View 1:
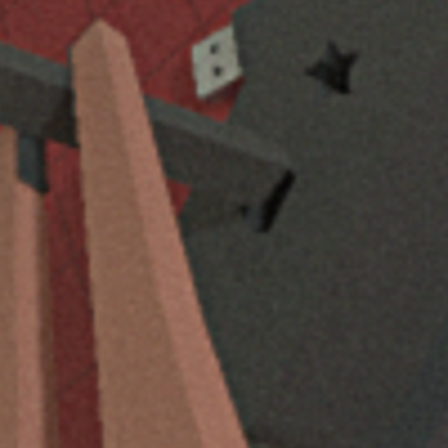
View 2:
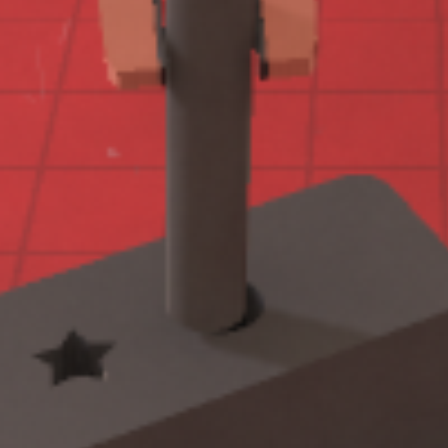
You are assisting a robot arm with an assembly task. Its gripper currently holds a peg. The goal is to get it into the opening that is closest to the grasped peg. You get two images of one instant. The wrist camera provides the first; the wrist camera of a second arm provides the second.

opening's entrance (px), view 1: [268, 197]
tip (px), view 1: [264, 174]
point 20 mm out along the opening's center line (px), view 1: [169, 151]
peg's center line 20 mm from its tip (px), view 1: [158, 137]
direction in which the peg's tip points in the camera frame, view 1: [0.78, 0.33, 0.54]
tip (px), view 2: [206, 306]
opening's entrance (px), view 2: [222, 305]
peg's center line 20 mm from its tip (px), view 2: [208, 170]
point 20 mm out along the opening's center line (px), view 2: [212, 173]
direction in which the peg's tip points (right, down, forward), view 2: [-0.08, 0.76, 0.65]
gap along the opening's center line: 1.7 mm
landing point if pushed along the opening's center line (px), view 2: [207, 316]
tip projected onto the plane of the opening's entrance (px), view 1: [272, 178]

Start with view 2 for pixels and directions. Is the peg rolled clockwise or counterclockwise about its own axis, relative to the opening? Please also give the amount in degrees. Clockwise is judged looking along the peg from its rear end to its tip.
22 degrees clockwise

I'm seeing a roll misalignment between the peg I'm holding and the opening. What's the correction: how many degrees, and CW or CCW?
22° CCW

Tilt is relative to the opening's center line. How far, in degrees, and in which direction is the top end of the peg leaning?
5° to the right

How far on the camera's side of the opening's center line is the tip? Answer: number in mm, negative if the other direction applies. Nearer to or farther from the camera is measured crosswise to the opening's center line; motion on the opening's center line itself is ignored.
1.9

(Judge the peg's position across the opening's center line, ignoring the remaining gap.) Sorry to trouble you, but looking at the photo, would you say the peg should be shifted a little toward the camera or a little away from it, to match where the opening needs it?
away
